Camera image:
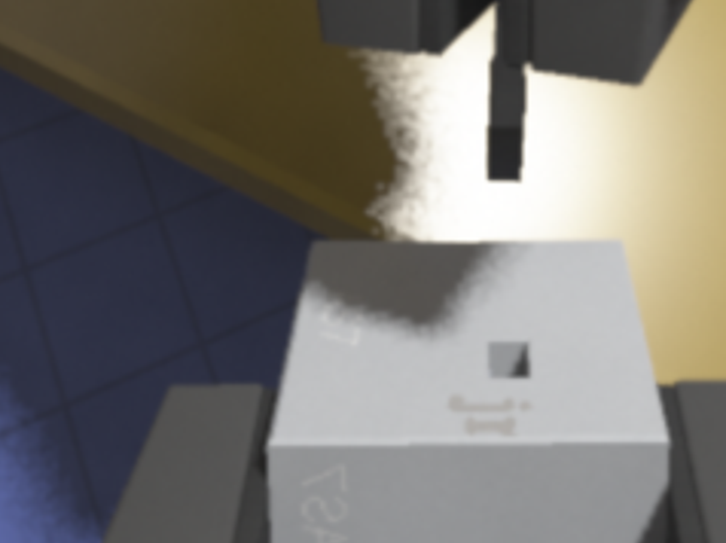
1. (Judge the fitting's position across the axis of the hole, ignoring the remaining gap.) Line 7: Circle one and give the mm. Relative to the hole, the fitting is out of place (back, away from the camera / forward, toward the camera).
Back, away from the camera, 1.3 mm
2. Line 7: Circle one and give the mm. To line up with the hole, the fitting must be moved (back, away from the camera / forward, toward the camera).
Forward, toward the camera, 1.3 mm
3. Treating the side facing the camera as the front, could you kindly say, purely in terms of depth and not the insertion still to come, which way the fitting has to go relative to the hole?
Toward the front
